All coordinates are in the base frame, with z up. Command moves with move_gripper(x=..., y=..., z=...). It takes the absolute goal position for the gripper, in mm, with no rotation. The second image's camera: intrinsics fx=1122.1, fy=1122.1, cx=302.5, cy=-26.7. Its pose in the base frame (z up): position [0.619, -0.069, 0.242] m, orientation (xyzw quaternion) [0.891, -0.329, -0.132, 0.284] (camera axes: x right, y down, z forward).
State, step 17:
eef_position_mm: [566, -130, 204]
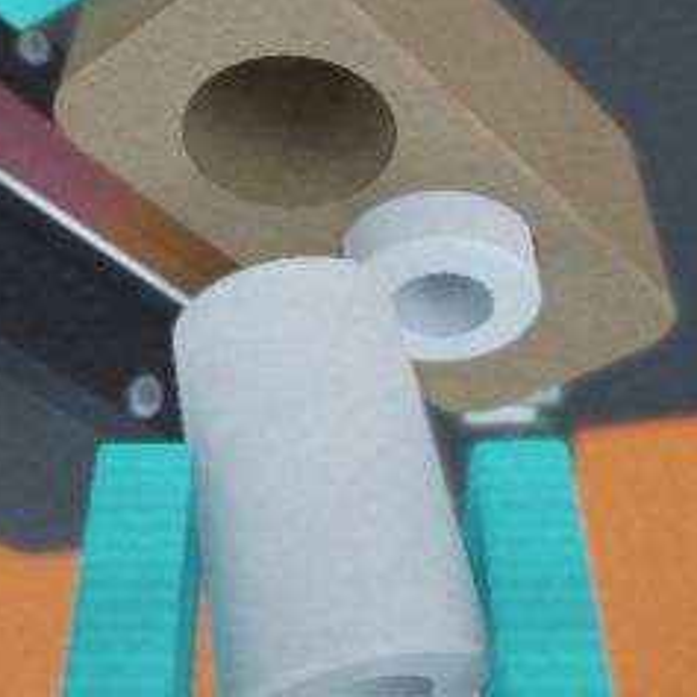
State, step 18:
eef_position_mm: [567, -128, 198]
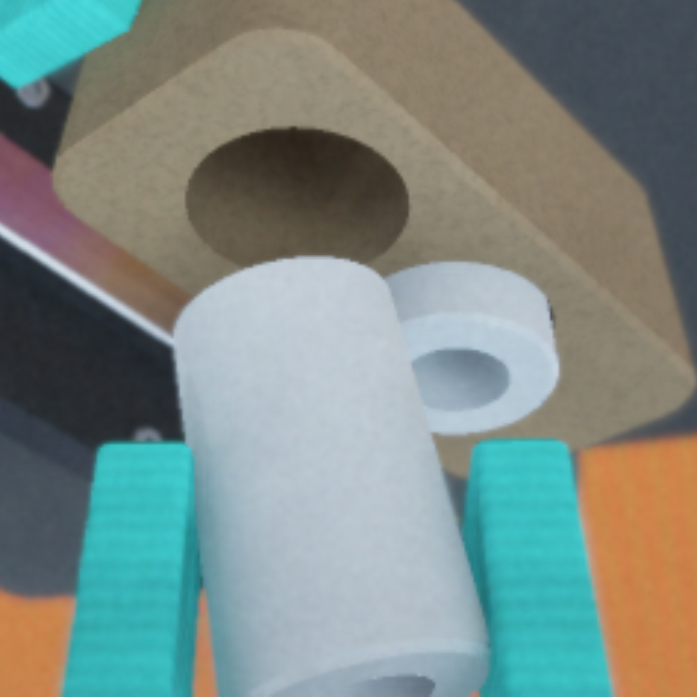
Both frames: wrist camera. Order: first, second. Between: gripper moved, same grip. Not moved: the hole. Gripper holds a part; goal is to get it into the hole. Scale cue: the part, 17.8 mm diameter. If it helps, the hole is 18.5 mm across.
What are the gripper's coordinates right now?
[567, -128, 198]
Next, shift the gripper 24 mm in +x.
move_gripper(x=591, y=-128, z=198)
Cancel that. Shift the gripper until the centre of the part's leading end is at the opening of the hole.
move_gripper(x=571, y=-124, z=191)
